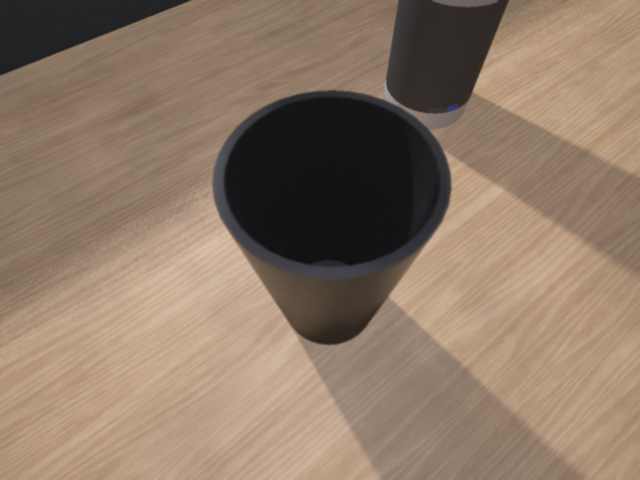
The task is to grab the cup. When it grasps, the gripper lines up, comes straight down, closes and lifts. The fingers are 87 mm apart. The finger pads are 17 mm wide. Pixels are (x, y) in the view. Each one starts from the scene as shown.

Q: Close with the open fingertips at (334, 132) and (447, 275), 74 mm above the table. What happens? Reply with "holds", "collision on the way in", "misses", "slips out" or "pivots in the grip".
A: slips out

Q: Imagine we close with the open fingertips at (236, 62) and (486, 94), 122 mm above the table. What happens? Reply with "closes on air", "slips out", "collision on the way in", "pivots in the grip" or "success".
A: closes on air

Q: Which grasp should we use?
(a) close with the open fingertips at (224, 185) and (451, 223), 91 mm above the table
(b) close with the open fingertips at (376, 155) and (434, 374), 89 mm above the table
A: (a)

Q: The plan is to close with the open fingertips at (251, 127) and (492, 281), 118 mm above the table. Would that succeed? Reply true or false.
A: false

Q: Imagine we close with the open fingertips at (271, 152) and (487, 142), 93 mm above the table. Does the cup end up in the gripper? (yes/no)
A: no

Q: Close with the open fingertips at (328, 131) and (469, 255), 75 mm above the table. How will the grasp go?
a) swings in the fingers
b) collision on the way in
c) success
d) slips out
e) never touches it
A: d

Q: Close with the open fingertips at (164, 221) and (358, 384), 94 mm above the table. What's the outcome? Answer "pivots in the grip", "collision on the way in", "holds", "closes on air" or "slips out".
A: slips out

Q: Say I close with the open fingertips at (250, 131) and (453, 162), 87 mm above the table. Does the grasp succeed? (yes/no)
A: no

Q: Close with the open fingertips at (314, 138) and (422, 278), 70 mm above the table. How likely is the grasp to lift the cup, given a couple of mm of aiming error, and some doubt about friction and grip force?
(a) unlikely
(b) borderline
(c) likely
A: b
